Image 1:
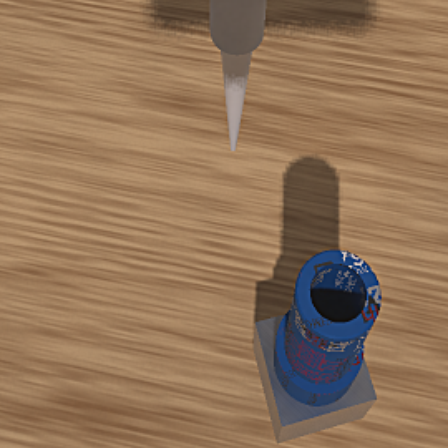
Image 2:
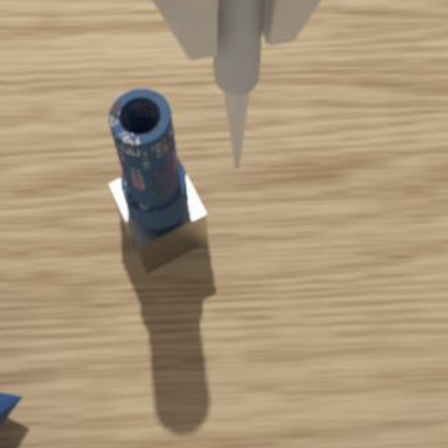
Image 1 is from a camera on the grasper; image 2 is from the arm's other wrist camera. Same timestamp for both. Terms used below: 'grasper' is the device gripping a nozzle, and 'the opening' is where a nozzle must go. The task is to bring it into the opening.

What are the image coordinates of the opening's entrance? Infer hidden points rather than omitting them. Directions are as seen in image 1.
(338, 292)
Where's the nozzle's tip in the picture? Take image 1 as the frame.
(233, 148)
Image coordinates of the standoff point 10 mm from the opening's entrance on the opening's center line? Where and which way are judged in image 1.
(343, 277)
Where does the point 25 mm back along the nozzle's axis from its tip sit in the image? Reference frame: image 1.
(235, 89)
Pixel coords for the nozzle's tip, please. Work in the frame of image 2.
(236, 166)
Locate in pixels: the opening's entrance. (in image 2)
(139, 115)
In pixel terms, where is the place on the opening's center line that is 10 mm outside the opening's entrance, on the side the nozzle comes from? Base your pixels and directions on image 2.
(136, 97)
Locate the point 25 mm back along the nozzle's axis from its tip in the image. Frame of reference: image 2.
(236, 120)
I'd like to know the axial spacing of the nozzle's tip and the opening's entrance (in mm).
11.8
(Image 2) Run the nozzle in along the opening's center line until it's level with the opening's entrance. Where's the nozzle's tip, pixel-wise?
(236, 185)
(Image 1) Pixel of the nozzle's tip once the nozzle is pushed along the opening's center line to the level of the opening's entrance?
(233, 170)
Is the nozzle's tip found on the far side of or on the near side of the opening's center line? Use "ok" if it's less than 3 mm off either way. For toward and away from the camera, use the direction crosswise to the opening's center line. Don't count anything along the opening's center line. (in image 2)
Near side
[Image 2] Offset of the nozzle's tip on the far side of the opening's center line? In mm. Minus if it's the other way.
-22.5
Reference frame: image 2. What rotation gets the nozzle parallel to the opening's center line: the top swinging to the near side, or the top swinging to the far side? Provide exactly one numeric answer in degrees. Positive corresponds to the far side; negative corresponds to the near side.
1
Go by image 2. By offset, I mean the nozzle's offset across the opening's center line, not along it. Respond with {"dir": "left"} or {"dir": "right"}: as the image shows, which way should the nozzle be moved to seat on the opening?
{"dir": "left"}
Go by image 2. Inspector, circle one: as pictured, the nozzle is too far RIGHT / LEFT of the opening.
Right
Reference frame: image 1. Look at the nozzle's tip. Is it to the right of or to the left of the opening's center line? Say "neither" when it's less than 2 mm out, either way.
Left
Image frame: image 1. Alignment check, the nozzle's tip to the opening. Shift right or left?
Right
